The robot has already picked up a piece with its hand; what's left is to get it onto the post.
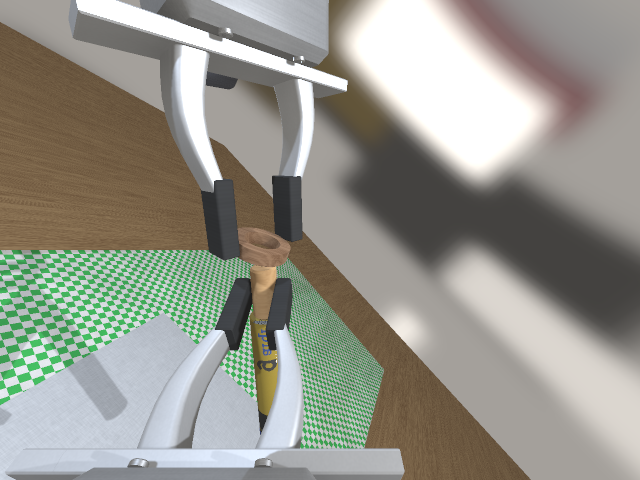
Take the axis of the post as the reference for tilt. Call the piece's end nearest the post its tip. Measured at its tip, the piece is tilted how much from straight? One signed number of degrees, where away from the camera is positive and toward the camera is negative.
+8°

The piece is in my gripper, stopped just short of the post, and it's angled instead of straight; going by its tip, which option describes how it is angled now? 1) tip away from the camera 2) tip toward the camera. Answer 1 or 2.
1

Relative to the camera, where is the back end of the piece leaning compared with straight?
Toward the camera

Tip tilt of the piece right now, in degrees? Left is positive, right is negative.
+18°

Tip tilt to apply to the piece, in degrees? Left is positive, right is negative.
-18°

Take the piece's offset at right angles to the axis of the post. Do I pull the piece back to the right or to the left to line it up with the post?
right

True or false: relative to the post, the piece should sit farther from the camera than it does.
True

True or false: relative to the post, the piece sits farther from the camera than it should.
False

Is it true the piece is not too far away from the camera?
Yes
